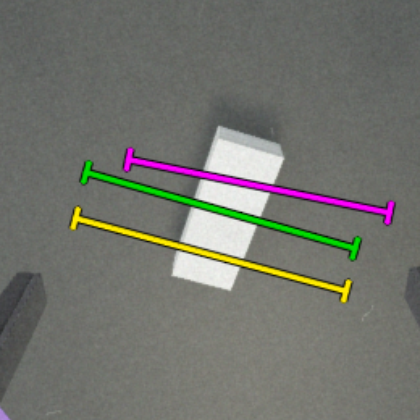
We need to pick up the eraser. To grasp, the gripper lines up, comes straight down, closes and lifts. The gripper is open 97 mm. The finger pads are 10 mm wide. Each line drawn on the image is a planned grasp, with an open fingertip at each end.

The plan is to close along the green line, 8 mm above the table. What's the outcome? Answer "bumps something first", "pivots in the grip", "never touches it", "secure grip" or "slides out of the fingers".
secure grip
